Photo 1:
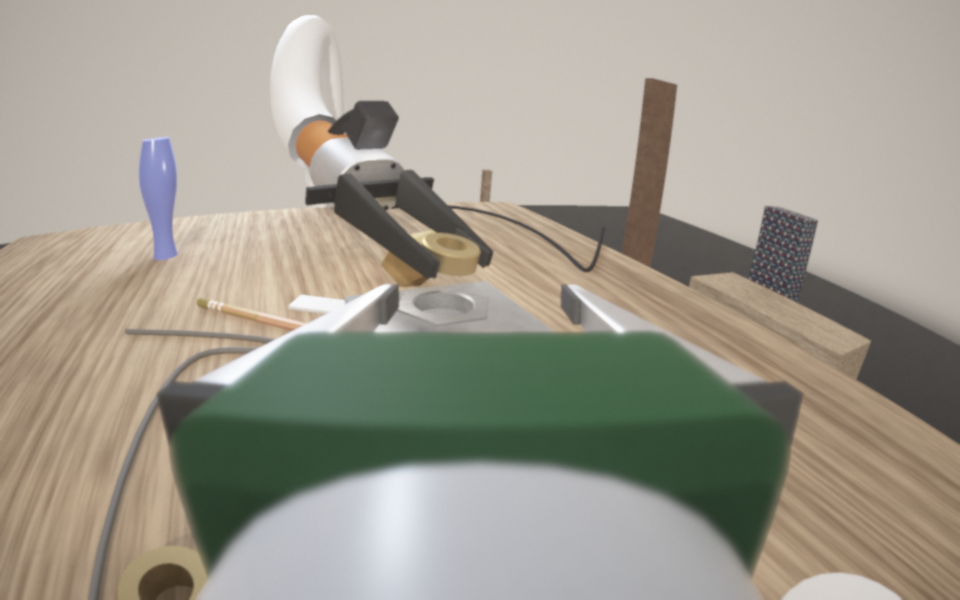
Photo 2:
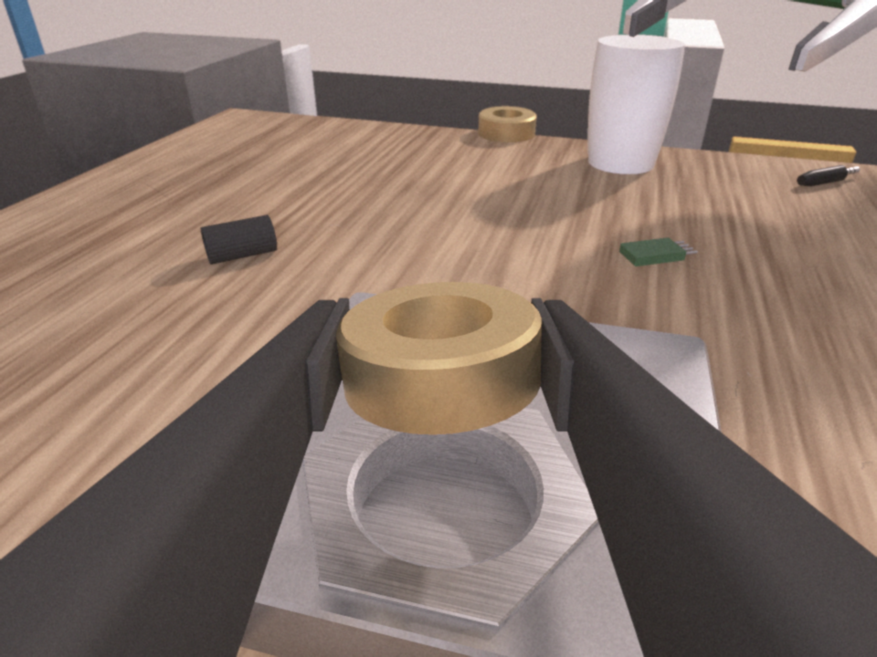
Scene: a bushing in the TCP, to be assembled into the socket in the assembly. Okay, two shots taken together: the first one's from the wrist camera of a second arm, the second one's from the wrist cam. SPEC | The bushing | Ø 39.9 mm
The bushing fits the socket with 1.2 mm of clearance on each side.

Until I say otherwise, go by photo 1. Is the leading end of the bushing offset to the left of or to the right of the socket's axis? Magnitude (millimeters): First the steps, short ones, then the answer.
Leading end at (447, 262), socket at (444, 302)
Gap along the axis ≈ 29.5 mm
Pushed straight in, it lands at (445, 302)
Its miss has a component of 1.8 px to the right
Scale that way ≈ 1.42 px/mm
Offset = 1.8 / 1.42 = 1.3 mm
Answer: Right, 1.3 mm
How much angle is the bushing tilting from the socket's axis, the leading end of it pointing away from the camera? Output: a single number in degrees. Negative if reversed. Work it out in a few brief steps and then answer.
If it were straight, the bushing would be seen about 72° from end-on
It's seen about 67° from end-on
Its top leans 72 - 67 = 5° nearer to the camera, so its leading end points further from the camera
Answer: 5
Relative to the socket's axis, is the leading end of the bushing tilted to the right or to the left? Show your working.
Leading end at (447, 262)
10 mm back along its center line: (450, 249)
If it were straight, that would be at (448, 248)
The difference has a component of 2.2 px to the right
At about 1.48 px/mm, that's 2.2 / 1.48 = 1.5 mm
Its top leans asin(1.5 / 10) = 9° that way, so its leading end points to the left
Answer: Left
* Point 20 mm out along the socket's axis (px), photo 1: (445, 275)
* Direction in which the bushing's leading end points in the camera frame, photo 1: [-0.23, 0.87, 0.44]
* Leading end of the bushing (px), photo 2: (442, 379)
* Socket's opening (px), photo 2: (445, 482)
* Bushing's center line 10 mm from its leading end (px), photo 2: (439, 334)
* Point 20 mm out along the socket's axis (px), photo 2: (445, 417)
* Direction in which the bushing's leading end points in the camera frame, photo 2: [0.06, 0.91, 0.42]
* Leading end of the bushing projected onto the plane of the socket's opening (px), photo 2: (441, 479)
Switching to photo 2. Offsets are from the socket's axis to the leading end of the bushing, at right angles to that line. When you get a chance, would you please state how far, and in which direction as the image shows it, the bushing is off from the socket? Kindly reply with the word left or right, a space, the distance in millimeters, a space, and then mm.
left 0.7 mm
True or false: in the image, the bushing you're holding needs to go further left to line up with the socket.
False
